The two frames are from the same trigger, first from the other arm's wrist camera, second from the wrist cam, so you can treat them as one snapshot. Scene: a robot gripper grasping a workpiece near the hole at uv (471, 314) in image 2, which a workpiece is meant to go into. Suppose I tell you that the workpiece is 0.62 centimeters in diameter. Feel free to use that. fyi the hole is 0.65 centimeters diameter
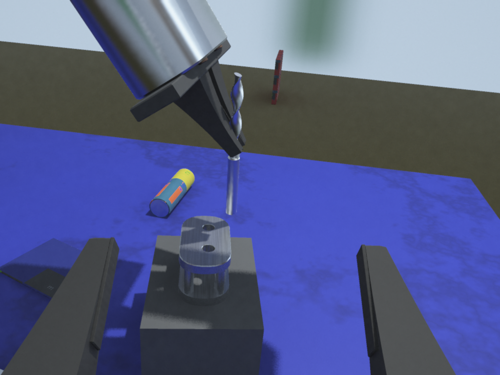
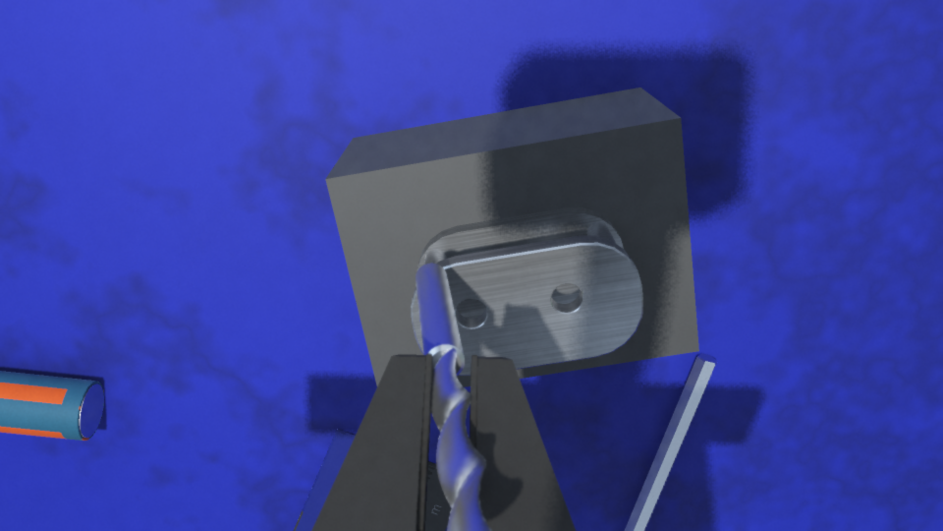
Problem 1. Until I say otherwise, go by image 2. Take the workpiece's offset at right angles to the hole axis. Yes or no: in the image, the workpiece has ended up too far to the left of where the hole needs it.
Yes
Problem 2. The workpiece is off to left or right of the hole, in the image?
Left
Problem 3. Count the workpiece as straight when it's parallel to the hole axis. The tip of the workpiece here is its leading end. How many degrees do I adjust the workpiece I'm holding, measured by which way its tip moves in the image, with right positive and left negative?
6°
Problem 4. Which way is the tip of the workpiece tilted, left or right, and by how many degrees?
Left, 6 degrees
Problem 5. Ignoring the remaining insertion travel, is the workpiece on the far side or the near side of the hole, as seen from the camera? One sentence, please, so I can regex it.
It is on the near side.
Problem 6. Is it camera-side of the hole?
Yes.
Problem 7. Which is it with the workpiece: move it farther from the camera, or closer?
Move it farther from the camera, 10.5 mm.
